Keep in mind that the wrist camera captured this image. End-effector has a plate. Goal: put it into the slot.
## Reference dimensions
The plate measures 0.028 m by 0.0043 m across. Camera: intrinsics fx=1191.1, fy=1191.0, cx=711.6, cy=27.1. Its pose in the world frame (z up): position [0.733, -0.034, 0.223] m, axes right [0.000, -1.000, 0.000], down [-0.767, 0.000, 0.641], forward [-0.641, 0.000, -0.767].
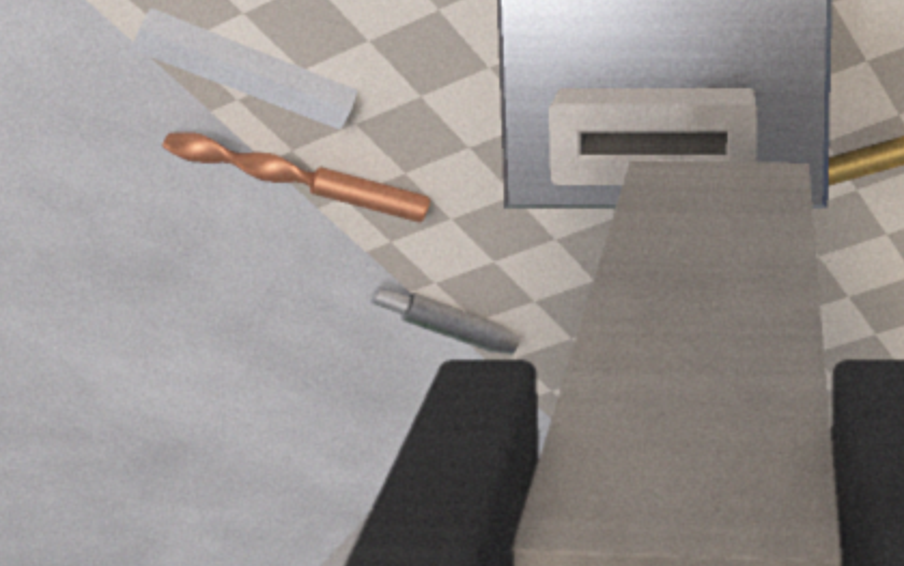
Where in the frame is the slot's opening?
(653, 144)
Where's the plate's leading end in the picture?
(719, 174)
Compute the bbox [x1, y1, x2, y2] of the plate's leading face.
[630, 159, 808, 188]
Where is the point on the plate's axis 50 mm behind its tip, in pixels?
(701, 339)
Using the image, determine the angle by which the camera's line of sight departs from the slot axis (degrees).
17.1 degrees
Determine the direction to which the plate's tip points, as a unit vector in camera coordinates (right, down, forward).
[0.05, -0.27, 0.96]
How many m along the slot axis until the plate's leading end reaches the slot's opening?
0.0417 m
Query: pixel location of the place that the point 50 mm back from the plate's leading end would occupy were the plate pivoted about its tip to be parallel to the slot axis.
(721, 310)
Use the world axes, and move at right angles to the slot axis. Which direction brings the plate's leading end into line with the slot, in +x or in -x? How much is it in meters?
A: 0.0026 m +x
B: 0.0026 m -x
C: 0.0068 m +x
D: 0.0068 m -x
D
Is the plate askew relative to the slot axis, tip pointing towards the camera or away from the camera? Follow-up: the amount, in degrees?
towards, 4.5 degrees
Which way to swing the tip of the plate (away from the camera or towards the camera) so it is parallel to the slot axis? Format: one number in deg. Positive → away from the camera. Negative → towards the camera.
4.5
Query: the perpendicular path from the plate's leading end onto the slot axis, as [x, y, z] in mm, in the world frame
[-6.8, 12.4, 3.7]
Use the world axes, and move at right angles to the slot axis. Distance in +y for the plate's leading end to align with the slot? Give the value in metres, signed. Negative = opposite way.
0.0124
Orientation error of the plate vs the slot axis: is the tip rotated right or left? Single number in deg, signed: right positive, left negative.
2.4
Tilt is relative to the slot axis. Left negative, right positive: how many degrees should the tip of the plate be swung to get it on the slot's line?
-2.4°
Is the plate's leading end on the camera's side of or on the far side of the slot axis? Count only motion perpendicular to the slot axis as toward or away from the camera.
camera's side
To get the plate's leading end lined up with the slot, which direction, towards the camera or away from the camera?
away
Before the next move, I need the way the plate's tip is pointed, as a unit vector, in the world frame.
[-0.41, -0.05, -0.91]
